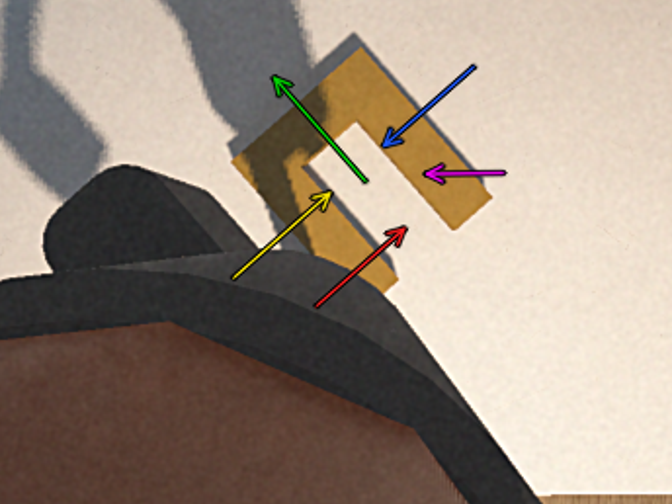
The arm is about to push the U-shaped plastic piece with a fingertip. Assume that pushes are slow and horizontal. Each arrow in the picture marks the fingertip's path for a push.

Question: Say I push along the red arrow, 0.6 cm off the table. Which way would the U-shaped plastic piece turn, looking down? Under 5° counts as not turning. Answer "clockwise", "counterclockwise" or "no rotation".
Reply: counterclockwise
